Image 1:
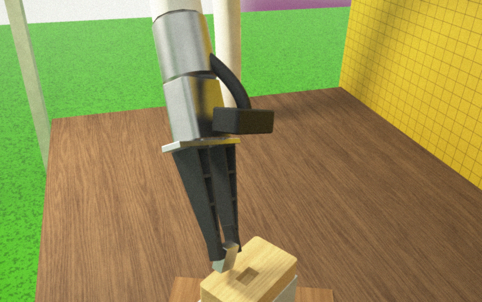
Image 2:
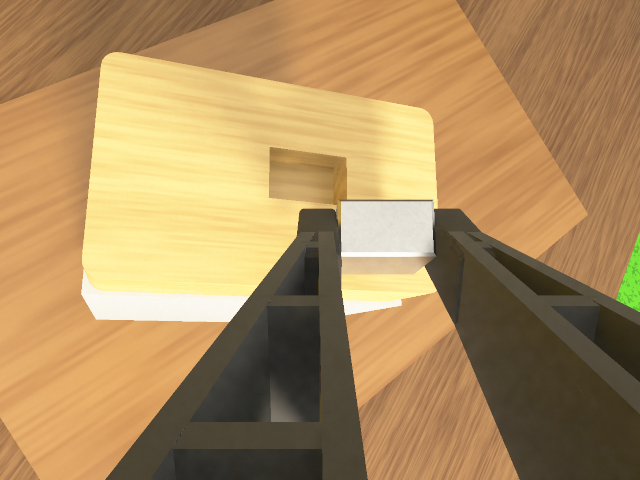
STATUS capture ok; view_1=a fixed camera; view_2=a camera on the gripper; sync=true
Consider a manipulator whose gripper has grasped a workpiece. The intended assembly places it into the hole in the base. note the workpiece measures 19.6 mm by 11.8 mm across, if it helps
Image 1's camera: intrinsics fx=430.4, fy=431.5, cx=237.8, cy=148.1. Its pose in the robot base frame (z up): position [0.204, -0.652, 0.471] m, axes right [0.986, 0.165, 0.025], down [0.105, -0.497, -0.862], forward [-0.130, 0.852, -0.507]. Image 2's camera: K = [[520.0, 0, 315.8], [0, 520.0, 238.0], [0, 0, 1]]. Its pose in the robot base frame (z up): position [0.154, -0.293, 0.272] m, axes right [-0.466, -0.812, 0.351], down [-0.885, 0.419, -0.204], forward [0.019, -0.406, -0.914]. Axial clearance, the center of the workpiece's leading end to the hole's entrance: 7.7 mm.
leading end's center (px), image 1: (222, 268)
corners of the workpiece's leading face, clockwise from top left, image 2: (336, 230), (409, 230), (410, 272), (336, 272)
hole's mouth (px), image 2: (309, 176)
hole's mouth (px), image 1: (247, 276)

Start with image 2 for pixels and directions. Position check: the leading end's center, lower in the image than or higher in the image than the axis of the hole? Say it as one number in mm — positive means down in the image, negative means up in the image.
20.3

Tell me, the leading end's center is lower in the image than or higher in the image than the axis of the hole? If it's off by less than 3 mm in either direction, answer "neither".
lower
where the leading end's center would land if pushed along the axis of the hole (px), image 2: (359, 256)

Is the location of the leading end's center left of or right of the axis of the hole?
right
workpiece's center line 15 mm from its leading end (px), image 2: (380, 238)
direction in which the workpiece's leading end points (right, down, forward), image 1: [-0.24, 0.94, 0.24]

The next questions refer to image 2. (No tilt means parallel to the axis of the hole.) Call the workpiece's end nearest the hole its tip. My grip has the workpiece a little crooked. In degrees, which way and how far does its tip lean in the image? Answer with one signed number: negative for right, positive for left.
-20.6°

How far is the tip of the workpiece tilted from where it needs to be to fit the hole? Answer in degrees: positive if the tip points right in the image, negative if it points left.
+20.6°
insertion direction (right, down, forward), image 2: [-0.35, 0.20, 0.91]
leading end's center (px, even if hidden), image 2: (373, 251)
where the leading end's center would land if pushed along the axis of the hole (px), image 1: (222, 274)
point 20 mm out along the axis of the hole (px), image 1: (248, 261)
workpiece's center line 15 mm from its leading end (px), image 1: (226, 254)
